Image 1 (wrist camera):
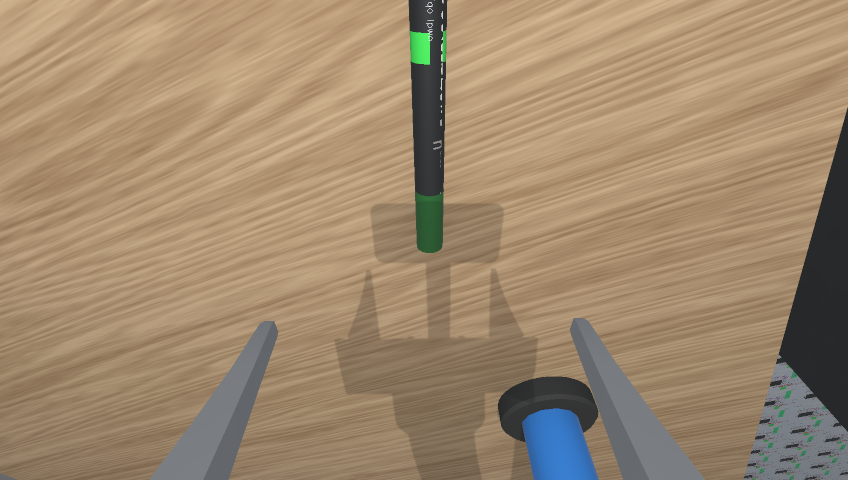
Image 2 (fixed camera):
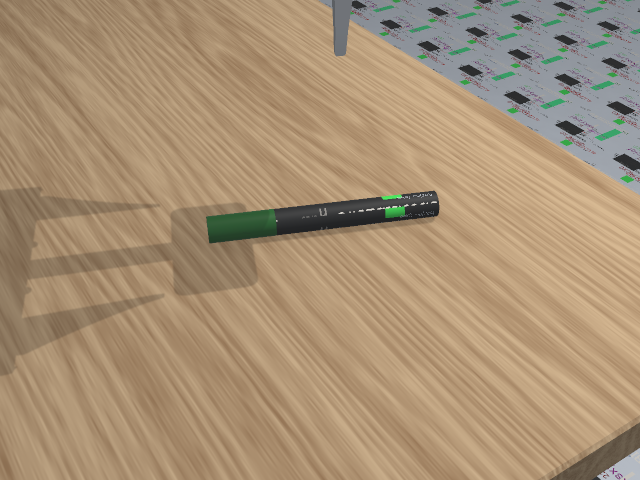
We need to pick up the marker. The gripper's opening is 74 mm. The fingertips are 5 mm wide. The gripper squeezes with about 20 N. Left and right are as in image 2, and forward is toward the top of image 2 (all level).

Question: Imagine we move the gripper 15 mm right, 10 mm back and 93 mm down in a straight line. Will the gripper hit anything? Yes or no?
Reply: No
